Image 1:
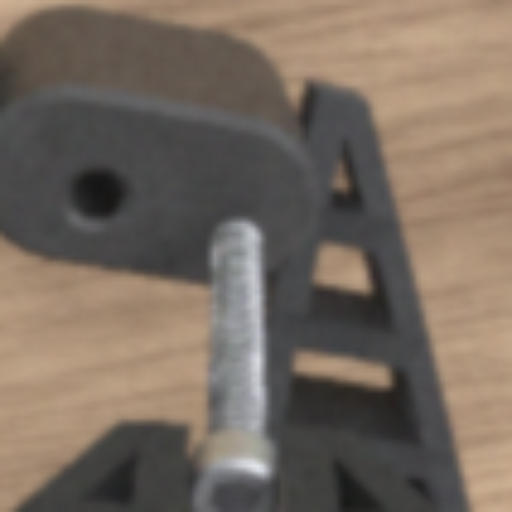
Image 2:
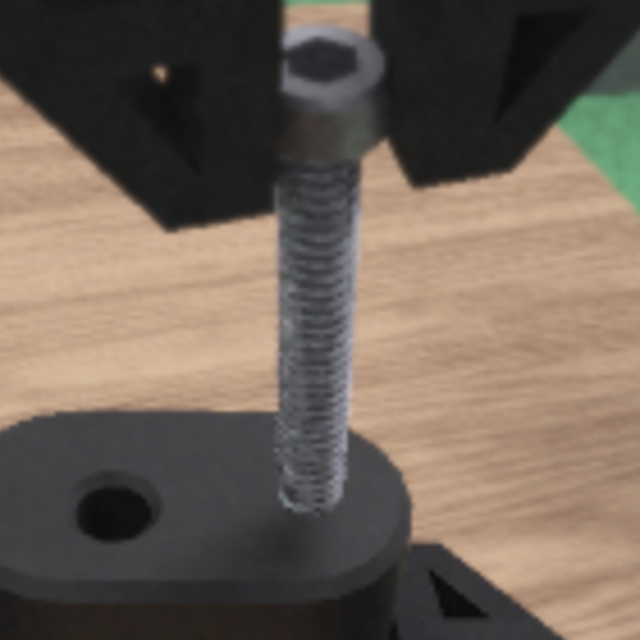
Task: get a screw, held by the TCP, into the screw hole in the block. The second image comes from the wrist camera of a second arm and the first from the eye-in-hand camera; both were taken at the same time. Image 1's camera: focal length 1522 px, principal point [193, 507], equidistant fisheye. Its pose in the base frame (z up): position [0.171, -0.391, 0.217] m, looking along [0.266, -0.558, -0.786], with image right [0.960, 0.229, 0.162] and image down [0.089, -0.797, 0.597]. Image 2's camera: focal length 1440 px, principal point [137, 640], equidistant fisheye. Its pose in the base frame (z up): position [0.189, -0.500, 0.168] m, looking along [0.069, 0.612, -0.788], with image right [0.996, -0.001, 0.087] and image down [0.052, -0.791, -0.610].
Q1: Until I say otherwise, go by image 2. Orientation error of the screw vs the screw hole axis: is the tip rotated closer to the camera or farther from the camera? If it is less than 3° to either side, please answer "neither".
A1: farther

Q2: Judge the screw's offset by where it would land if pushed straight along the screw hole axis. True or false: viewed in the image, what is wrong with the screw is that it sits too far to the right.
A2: True

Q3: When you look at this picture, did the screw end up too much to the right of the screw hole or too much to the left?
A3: right

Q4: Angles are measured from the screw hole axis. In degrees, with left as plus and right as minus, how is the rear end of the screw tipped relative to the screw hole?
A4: +4°

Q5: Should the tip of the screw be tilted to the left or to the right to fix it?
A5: The tip should be tilted to the left.
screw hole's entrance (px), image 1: [97, 199]
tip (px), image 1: [237, 240]
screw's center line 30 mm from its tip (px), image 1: [234, 484]
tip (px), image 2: [310, 490]
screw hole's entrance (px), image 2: [112, 506]
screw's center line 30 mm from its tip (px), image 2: [320, 84]
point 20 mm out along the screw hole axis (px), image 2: [108, 238]
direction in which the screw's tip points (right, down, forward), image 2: [0.08, 0.50, 0.86]
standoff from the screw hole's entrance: 2.0 mm
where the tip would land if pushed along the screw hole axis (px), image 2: [307, 513]
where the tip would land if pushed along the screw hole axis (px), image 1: [234, 229]

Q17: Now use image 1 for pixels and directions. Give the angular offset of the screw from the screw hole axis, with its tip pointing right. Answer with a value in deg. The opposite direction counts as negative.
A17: +7

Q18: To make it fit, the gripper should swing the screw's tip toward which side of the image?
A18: Left
